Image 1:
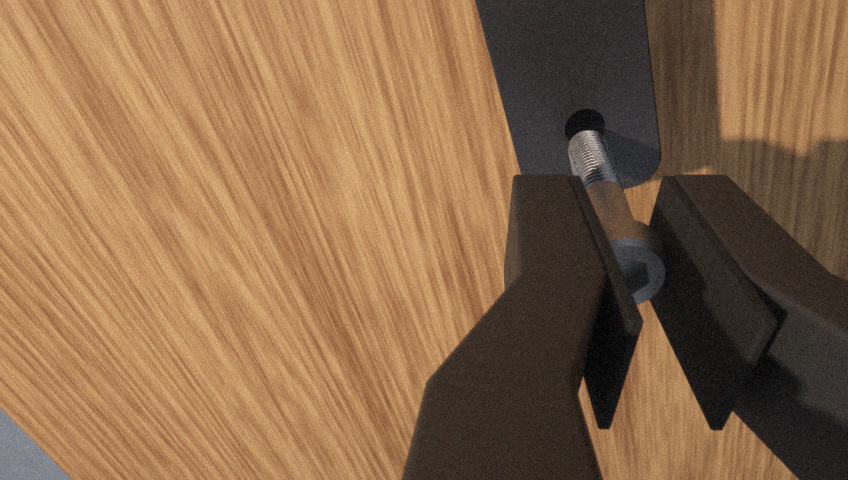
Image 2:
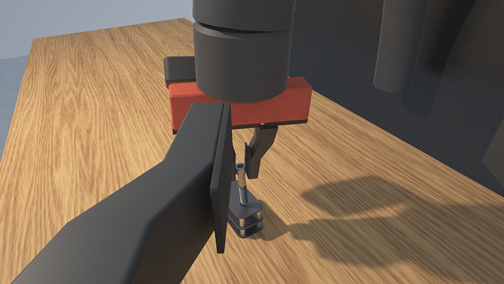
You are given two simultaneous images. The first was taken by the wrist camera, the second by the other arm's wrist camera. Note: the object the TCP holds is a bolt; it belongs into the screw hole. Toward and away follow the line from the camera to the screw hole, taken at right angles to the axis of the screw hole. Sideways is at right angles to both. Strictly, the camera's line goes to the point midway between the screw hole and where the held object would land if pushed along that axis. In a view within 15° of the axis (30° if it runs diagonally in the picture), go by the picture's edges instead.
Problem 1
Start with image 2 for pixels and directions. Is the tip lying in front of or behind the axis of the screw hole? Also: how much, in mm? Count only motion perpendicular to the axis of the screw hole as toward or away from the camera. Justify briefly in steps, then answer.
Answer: Image 2: tip at (244, 202), screw hole at (244, 203)
Image 1: tip at (586, 146), screw hole at (584, 128)
Let g be the gap along the axis, d the offset away from image 2's camera, and s the offset to the right in image 2
s ≈ 0.5 mm
In image 2 it looks 1.2 mm out along the axis: 0.73 g + 0.68 d = 1.2
In image 1 it looks 3.8 mm out along the axis: 0.42 g - 0.73 d + 0.55 s = 3.8
Solving: g = 4.0 mm, d = -2.5 mm
Final answer: in front, 2.5 mm
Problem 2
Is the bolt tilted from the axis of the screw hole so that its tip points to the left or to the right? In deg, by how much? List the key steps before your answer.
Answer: Tip at (244, 202)
30 mm back along its center line: (241, 179)
If it were straight, that would be at (243, 179)
The difference has a component of 1.2 px to the left
At about 1.02 px/mm, that's 1.2 / 1.02 = 1.2 mm
Its back end leans asin(1.2 / 30) = 2° that way, so its tip points to the right
Final answer: right, 2°
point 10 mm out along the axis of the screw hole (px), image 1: (592, 147)
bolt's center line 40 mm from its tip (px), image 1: (617, 252)
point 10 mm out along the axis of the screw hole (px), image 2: (243, 196)
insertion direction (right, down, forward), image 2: [0.04, 0.85, 0.53]
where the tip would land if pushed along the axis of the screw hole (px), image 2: (244, 205)
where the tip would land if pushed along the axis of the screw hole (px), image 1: (583, 139)
